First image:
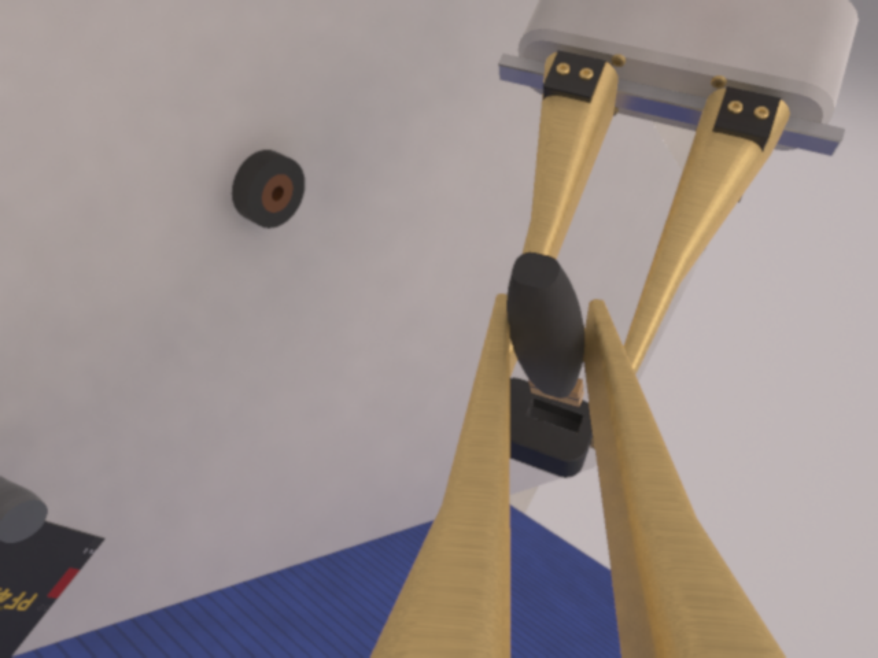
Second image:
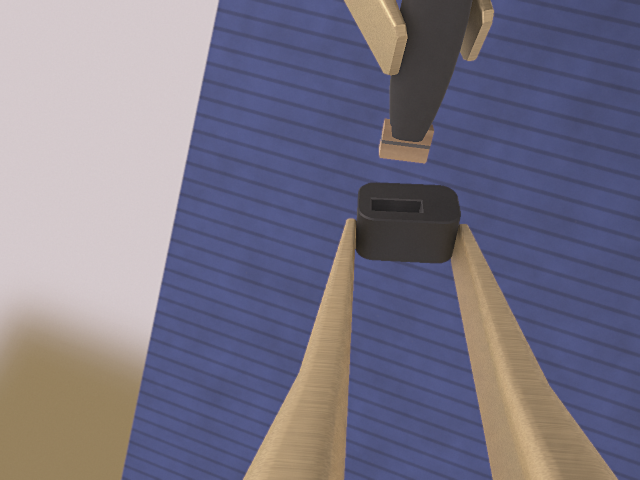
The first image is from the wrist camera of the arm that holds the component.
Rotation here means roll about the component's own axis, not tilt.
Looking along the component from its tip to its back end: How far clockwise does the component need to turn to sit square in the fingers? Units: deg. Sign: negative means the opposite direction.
18

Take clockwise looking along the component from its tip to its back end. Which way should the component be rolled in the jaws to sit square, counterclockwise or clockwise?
Clockwise
